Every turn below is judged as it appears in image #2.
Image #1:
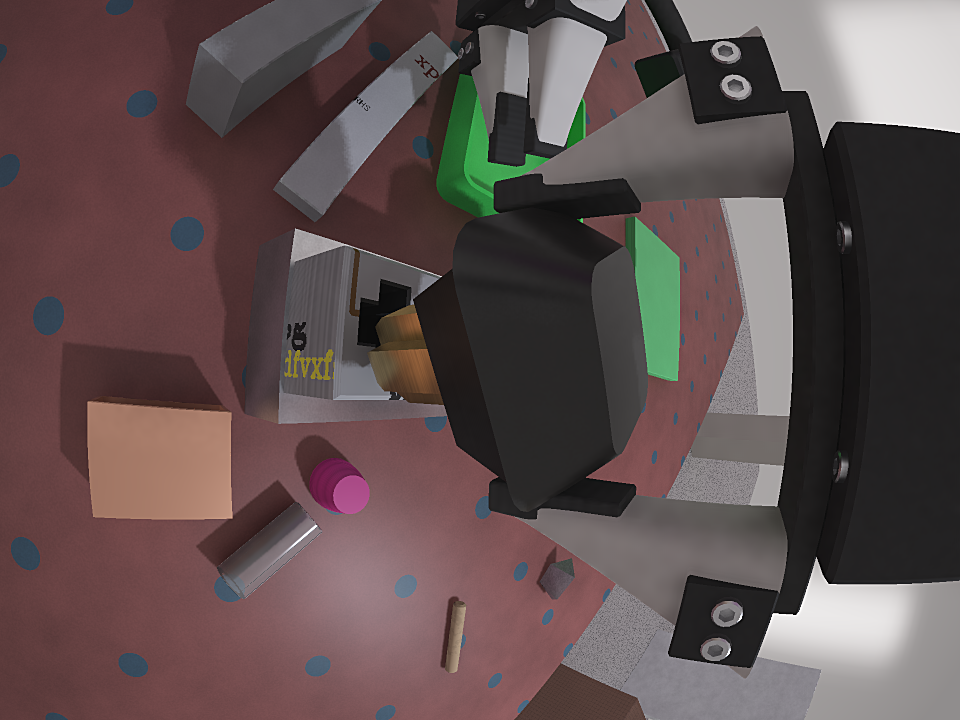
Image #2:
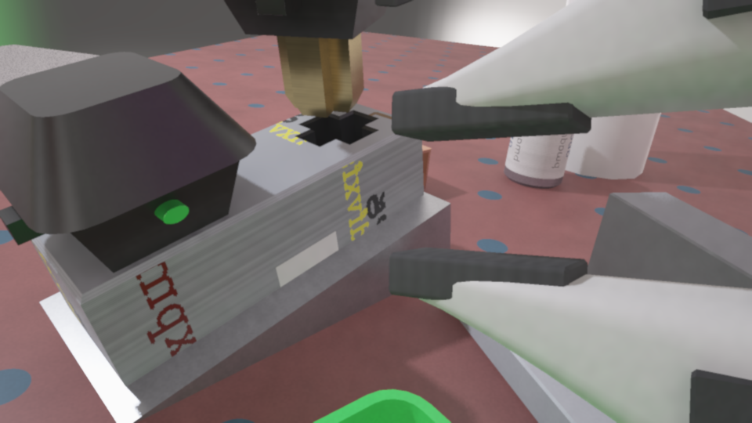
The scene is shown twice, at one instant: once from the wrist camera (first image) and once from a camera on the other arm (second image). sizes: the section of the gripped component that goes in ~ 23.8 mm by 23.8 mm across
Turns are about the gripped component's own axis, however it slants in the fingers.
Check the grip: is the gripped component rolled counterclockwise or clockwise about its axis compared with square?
counterclockwise

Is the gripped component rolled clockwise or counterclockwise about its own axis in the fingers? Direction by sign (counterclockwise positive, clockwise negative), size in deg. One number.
22

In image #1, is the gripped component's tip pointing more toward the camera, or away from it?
away

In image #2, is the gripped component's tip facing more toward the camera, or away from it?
away
